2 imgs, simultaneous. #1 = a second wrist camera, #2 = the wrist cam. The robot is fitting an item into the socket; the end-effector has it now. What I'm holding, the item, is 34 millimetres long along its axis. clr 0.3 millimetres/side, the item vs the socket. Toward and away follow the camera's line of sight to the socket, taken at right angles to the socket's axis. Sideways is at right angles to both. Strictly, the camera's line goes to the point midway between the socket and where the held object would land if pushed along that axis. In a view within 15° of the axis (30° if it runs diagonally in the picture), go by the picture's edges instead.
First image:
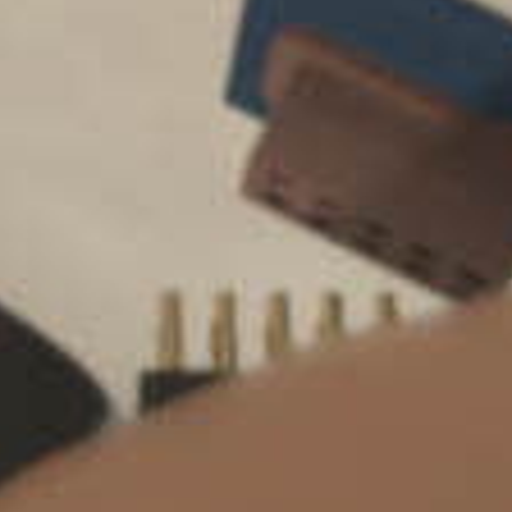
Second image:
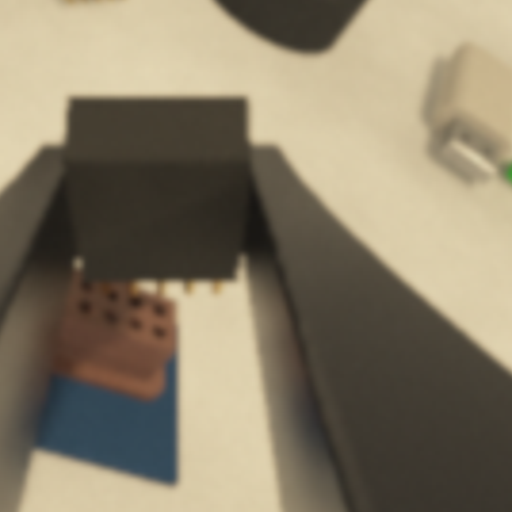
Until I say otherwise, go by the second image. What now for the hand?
Tilt the item's rear end 16.6° right and 27.0° farther from the camera, pivoting on its leading end. Roll it 3.7° clockwise, as seen from its rear end. Shift the item 3.0 mm left and 1.6 mm closer to the camera. Then push it straight in.
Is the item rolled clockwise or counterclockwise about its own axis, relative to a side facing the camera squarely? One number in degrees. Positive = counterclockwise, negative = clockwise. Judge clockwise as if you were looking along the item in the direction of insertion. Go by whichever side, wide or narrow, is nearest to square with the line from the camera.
-1.8
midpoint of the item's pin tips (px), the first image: (275, 310)
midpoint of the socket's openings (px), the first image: (371, 238)
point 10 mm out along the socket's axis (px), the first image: (305, 367)
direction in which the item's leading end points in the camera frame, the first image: [-0.04, -0.80, 0.59]
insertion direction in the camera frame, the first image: [0.44, -0.82, 0.36]
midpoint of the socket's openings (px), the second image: (111, 304)
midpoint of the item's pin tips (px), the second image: (161, 277)
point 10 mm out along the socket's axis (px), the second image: (146, 257)
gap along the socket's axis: 7.4 mm
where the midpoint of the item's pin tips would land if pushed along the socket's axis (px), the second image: (135, 311)
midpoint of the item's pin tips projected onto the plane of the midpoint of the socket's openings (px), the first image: (325, 216)
